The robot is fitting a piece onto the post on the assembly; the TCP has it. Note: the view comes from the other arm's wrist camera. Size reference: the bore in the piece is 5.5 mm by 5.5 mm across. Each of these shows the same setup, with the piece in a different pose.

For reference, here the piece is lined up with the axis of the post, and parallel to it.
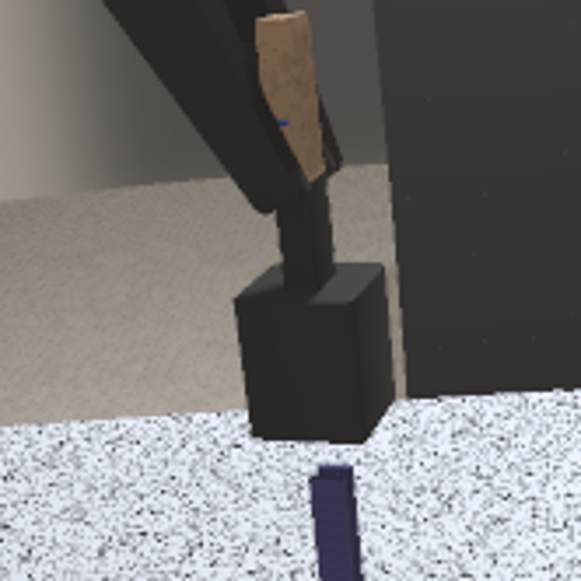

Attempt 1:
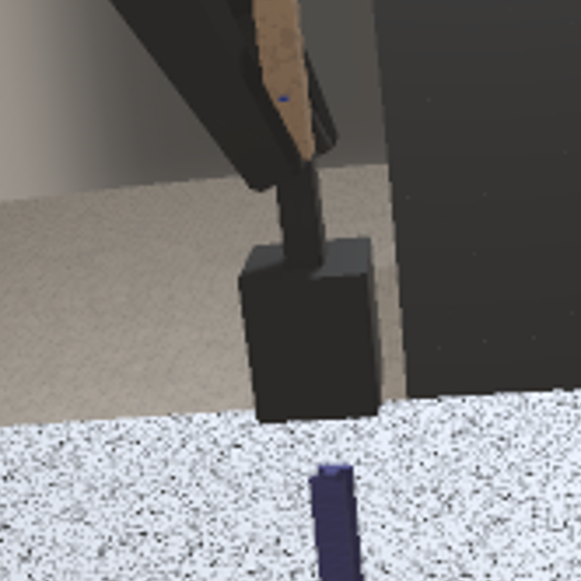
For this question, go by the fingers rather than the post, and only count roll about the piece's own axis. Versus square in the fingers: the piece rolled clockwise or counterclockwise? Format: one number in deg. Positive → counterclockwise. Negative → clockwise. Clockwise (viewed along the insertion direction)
13.7
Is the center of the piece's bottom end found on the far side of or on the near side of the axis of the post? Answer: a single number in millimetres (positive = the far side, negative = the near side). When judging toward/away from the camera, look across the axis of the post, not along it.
0.1

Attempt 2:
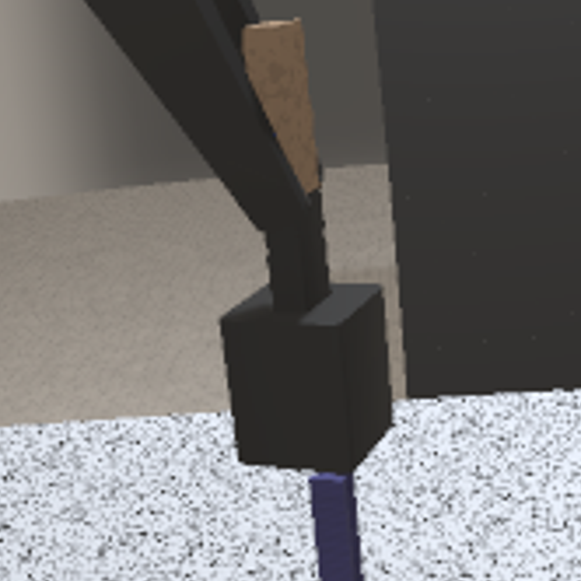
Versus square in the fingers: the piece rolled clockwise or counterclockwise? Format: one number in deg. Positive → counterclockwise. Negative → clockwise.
-15.1
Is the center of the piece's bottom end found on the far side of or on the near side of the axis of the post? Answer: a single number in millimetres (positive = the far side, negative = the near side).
-8.0

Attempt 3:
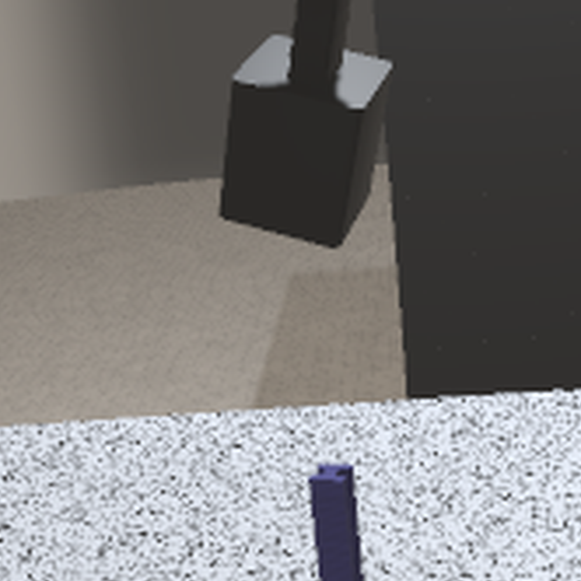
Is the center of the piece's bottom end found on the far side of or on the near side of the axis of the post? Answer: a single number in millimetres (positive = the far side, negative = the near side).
2.8

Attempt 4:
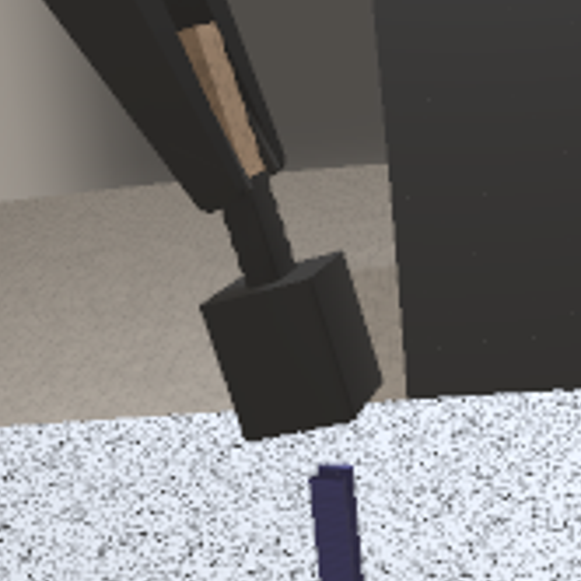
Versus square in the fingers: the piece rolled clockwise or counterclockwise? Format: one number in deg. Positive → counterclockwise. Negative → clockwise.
0.4
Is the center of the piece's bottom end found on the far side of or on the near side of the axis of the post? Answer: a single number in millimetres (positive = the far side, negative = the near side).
0.9

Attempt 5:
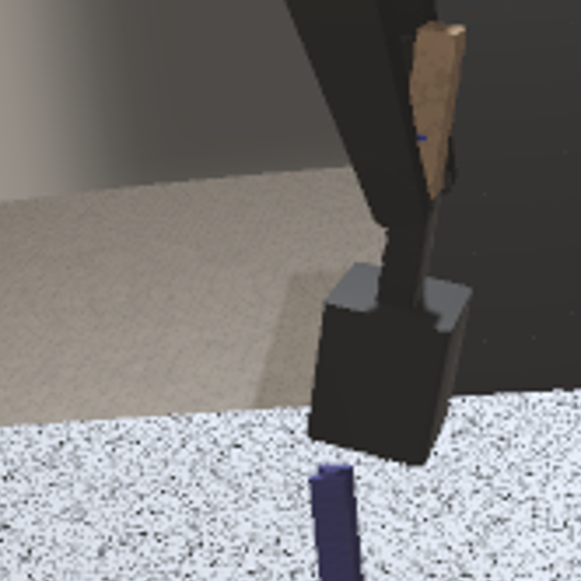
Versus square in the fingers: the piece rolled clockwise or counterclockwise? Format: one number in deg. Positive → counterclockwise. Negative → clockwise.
1.7
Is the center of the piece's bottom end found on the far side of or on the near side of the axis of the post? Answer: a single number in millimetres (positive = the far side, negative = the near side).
-2.5

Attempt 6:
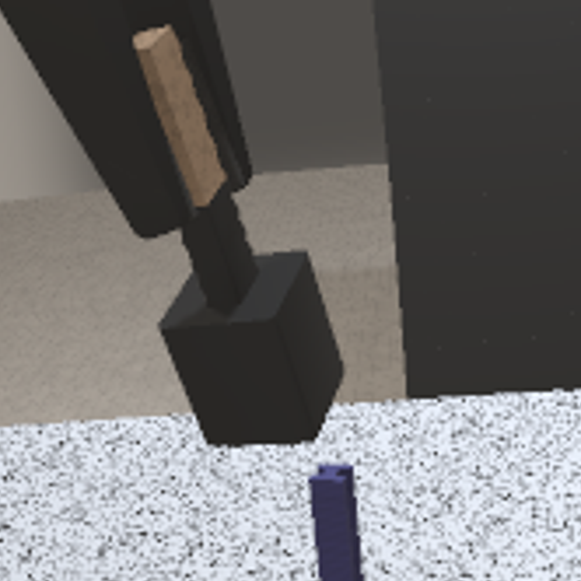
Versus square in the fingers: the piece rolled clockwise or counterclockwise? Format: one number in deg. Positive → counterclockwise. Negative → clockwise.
-0.7
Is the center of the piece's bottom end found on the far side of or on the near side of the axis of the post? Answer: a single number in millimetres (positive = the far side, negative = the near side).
0.5
